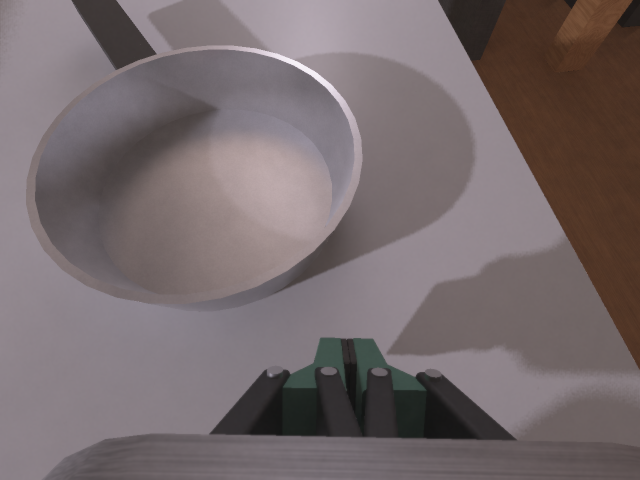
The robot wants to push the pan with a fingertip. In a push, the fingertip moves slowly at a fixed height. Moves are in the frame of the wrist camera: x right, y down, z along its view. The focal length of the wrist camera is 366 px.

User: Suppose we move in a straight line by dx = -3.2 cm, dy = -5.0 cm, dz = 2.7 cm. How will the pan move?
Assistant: It slides along with almost no turn.

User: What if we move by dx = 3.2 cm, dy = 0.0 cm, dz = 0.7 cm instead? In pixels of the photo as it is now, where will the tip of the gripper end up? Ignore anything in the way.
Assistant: (428, 359)

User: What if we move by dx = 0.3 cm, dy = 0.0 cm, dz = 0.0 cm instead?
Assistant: (354, 366)

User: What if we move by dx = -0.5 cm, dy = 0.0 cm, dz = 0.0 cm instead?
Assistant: (332, 366)

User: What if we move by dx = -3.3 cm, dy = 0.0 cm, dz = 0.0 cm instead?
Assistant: (256, 366)

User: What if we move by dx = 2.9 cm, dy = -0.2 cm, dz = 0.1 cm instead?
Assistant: (425, 359)

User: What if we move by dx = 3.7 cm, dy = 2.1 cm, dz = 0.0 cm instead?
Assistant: (448, 423)

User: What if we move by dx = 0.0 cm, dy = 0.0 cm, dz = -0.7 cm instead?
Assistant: (348, 373)

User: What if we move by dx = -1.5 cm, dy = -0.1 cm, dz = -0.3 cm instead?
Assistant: (305, 364)
